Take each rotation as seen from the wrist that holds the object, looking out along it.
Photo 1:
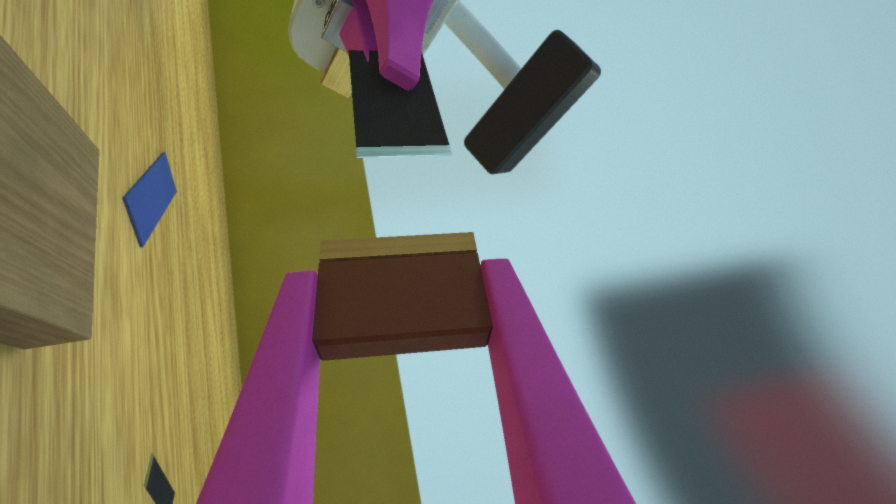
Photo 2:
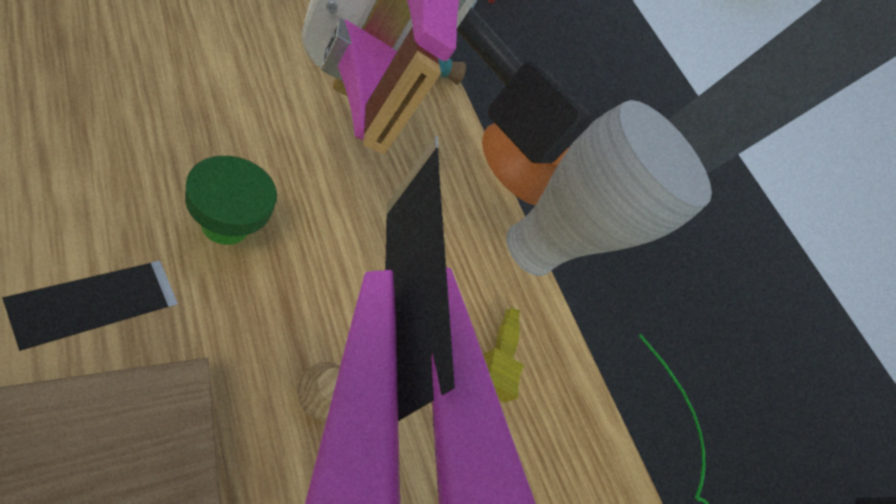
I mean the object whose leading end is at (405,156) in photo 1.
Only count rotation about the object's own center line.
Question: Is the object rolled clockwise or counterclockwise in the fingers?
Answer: clockwise

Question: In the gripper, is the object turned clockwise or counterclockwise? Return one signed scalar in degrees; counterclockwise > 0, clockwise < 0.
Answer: -30
